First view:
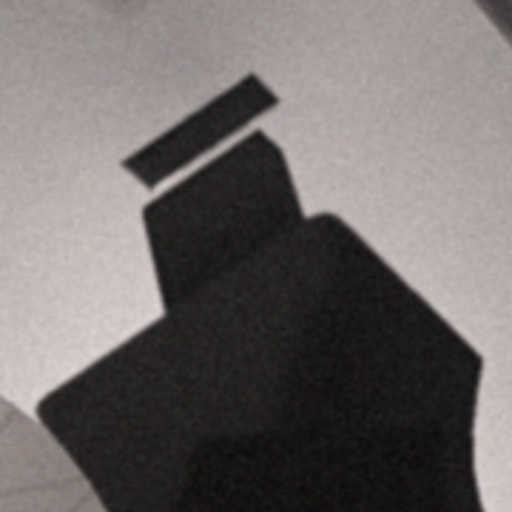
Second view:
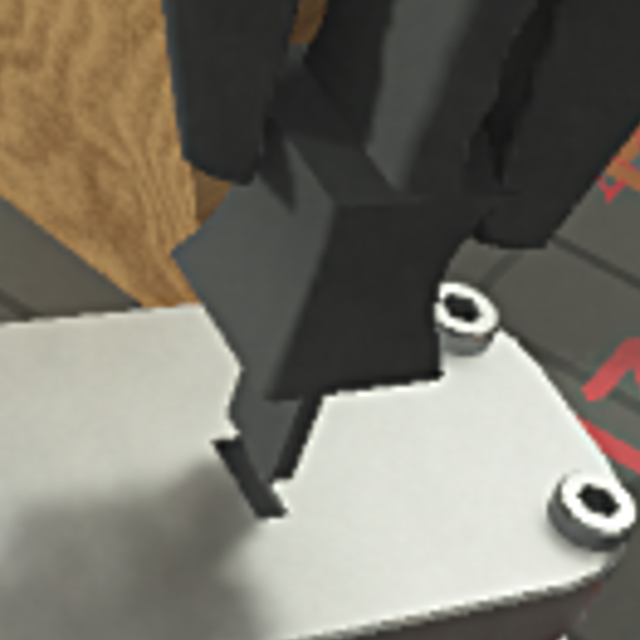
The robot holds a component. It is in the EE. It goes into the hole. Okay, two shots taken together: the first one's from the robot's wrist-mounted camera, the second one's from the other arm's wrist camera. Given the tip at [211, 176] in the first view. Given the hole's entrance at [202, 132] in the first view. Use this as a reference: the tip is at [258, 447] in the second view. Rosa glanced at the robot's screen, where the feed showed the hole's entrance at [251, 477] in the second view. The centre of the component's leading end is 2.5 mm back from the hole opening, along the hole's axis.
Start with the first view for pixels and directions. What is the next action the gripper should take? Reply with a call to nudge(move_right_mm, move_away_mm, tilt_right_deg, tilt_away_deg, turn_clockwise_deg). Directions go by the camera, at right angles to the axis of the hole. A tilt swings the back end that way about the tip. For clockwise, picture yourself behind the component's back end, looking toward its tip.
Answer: nudge(0.2, -0.2, 0, 0, 0)

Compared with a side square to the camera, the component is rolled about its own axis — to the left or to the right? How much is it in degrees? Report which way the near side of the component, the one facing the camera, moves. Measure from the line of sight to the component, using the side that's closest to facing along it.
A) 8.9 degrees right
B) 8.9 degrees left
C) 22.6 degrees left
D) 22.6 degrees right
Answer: C

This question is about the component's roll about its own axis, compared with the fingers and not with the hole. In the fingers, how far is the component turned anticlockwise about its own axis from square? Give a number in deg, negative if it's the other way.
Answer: 26.1
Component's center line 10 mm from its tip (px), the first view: [260, 352]
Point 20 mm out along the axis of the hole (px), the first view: [309, 508]
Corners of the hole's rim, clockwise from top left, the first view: [122, 163], [252, 73], [281, 103], [152, 190]
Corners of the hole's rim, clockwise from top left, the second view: [211, 440], [243, 436], [291, 513], [259, 519]
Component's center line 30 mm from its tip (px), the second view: [402, 60]
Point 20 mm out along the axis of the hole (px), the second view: [339, 242]
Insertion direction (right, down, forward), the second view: [-0.32, 0.60, 0.74]
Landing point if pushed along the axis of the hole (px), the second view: [248, 474]
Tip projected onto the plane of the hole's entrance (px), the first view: [200, 137]

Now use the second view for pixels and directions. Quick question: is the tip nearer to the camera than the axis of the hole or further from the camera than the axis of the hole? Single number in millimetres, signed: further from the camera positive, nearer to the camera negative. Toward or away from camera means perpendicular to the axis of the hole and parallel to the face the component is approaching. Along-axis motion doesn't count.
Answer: 0.1
